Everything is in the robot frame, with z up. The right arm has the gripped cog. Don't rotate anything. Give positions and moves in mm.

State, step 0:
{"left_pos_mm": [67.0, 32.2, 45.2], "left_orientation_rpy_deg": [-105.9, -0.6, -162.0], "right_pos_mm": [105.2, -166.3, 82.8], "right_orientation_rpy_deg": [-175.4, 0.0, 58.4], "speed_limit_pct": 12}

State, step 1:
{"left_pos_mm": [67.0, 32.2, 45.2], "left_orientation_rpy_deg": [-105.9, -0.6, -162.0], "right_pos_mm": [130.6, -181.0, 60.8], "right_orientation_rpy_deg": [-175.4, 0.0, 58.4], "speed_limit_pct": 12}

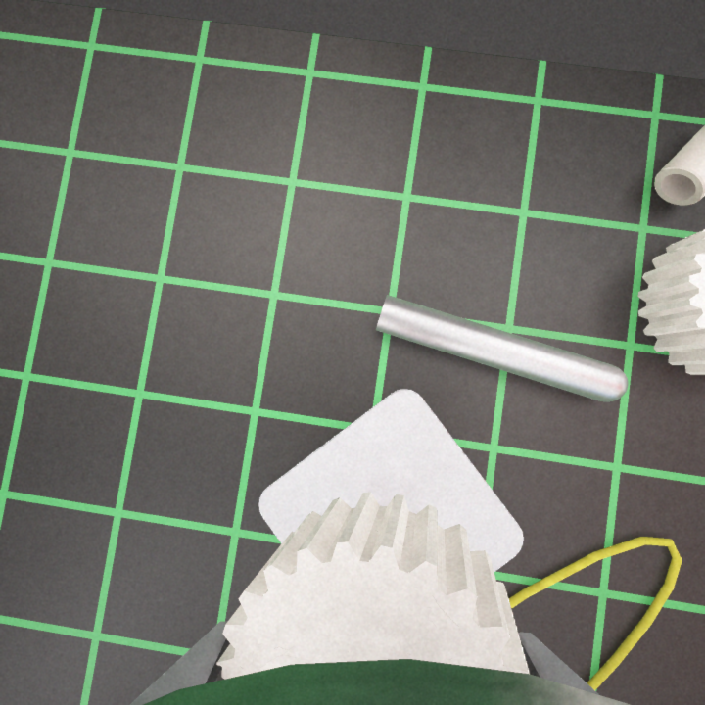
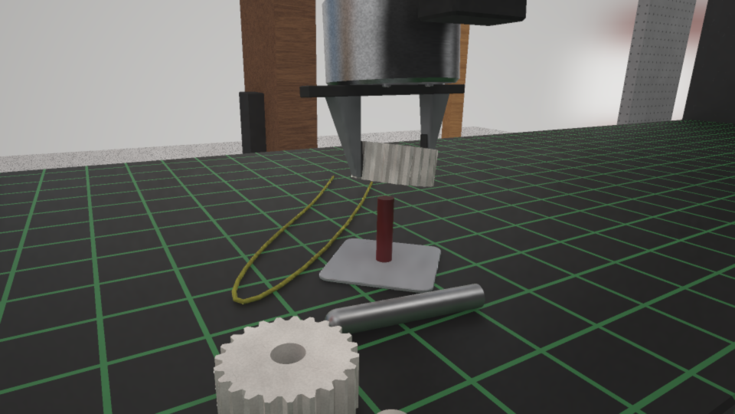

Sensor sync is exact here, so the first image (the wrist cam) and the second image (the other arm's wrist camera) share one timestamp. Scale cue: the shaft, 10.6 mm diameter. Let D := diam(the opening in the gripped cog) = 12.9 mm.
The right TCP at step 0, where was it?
[105.2, -166.3, 82.8]

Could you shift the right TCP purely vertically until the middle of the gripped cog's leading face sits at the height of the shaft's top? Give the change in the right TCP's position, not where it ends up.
[0.0, 0.0, -10.6]

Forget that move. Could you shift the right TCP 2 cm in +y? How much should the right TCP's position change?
[0.0, 20.0, 0.0]
